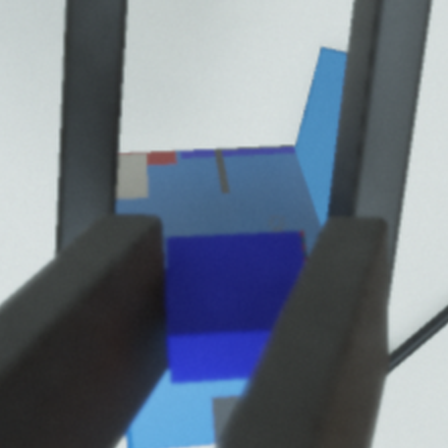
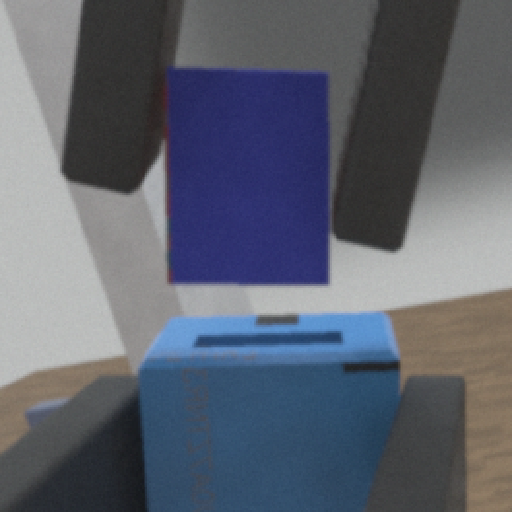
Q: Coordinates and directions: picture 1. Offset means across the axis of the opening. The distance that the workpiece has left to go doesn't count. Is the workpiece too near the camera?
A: Yes
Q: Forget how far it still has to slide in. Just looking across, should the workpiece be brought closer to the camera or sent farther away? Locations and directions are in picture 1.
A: farther away
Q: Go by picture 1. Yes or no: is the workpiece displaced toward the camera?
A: Yes
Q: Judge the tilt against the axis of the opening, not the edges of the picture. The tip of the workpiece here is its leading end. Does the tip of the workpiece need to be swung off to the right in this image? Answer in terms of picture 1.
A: No.
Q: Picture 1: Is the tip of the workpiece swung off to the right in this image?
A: Yes.
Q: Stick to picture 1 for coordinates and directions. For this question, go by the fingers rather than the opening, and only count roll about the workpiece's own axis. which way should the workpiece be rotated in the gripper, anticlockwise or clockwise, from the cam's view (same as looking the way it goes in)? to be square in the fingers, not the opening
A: anticlockwise
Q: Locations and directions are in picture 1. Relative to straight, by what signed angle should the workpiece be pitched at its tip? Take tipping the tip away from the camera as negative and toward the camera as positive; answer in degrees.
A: -8.0°
